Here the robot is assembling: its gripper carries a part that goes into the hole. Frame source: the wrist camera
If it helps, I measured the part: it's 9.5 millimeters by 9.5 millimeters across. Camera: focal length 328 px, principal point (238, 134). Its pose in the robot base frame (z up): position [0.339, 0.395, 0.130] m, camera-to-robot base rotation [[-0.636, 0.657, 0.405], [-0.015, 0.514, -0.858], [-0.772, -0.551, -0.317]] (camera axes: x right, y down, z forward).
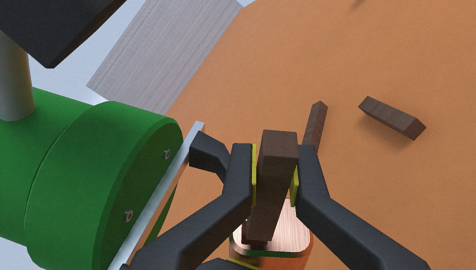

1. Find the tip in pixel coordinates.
(259, 228)
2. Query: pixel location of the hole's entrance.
(254, 232)
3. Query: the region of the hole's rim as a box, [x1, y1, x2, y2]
[241, 220, 266, 244]
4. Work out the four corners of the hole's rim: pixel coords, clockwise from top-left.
(242, 220), (266, 222), (266, 244), (241, 243)
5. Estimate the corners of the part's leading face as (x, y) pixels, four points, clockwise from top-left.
(246, 216), (271, 218), (271, 241), (246, 239)
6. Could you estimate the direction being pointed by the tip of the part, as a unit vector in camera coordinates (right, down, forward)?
[-0.07, 0.67, 0.74]
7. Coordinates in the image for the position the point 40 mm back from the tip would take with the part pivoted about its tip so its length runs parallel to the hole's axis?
(266, 161)
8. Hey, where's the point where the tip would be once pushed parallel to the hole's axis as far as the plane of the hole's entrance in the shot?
(258, 235)
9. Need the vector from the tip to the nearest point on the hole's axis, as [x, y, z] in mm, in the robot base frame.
[0.6, -1.3, 1.4]
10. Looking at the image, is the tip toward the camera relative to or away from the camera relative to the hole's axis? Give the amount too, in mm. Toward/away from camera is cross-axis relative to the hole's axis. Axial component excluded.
Toward, 1.2 mm
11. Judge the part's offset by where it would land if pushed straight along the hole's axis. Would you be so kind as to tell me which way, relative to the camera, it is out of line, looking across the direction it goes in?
Toward the camera
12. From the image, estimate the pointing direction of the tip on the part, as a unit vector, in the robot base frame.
[0.79, -0.28, -0.55]
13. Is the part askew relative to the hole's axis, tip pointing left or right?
Left
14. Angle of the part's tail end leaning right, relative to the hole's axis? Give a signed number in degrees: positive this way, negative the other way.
4
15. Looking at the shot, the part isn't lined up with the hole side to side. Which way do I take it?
Left
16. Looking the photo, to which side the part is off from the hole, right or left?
Right
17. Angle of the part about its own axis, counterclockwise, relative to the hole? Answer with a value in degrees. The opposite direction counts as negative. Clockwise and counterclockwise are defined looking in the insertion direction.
0
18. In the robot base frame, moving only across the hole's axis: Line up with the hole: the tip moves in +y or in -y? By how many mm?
-y, 1.3 mm
